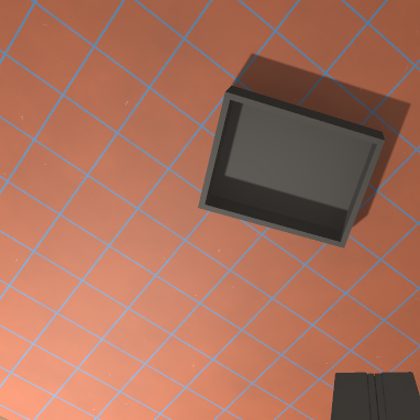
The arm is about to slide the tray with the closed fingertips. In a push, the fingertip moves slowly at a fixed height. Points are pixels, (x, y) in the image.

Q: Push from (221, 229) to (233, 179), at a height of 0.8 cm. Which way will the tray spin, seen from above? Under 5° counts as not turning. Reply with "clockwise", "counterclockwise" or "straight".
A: clockwise
